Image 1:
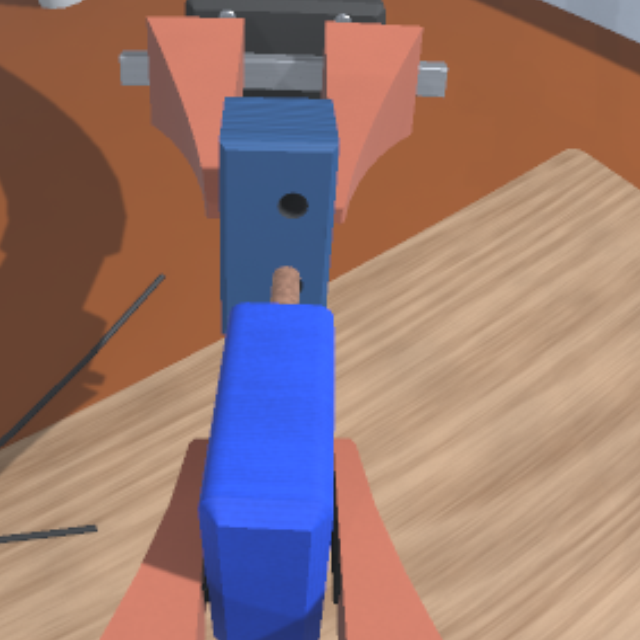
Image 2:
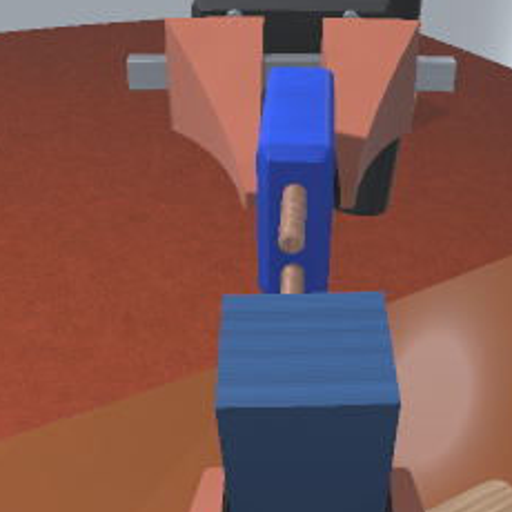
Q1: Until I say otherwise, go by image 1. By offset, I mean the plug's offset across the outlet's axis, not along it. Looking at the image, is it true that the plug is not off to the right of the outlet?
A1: Yes
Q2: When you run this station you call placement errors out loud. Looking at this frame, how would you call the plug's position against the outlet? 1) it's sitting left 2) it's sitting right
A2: 1
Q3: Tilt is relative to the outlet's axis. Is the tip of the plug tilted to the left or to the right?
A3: The tip is tilted to the right.
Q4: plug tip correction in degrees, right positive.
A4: -3
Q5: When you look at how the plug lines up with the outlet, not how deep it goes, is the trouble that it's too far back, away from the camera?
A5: No
